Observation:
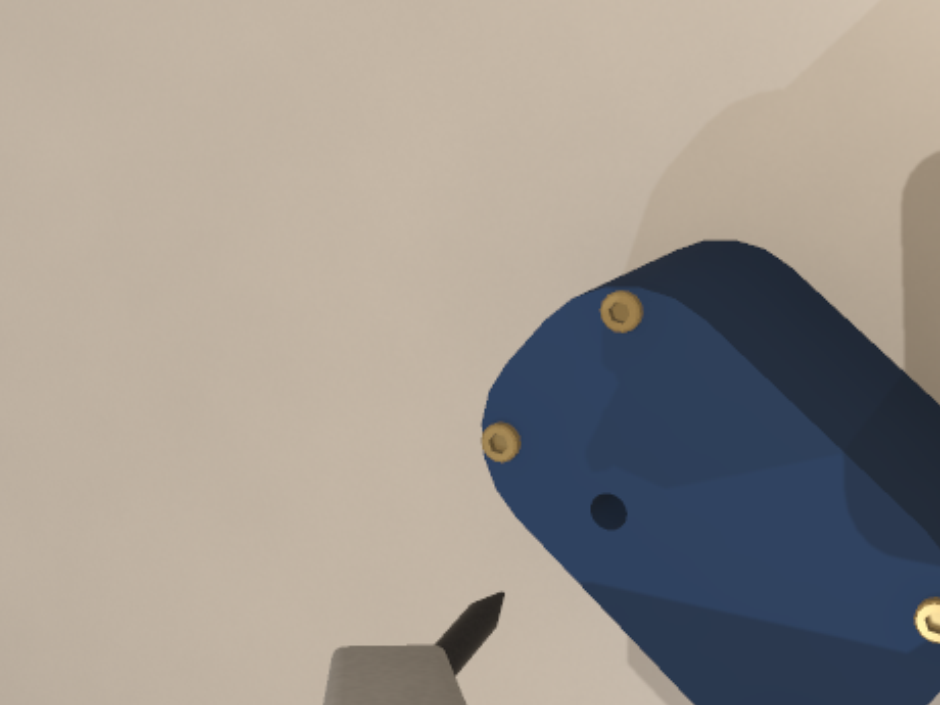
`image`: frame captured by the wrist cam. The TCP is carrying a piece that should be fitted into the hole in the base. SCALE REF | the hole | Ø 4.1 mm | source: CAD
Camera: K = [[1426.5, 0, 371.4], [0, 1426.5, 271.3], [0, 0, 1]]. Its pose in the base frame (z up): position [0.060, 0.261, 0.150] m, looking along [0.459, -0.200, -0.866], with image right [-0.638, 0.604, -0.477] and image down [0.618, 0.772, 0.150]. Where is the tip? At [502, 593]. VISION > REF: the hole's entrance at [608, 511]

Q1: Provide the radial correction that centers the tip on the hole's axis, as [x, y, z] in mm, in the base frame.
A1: [-6.2, 0.5, 0.0]
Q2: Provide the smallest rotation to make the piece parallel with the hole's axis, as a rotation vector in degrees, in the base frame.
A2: [5, -5, 0]
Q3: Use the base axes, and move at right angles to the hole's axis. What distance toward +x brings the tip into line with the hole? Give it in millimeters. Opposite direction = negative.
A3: -6.2
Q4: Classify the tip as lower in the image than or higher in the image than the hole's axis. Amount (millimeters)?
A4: Lower, 3.9 mm
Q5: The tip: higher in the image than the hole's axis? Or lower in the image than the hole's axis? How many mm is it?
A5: Lower, 3.9 mm
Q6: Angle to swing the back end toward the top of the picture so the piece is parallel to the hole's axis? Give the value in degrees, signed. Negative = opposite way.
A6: 7
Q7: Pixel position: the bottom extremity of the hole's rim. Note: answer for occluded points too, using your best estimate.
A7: [608, 530]
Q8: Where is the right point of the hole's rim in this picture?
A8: [626, 514]
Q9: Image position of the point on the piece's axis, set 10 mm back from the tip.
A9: [460, 642]
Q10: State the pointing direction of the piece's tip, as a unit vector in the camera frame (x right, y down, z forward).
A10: [0.47, -0.27, 0.84]
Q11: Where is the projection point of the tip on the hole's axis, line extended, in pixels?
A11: [548, 564]
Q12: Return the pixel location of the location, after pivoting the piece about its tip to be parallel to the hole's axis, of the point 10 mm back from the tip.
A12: [460, 630]
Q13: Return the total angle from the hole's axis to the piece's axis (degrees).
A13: 7°
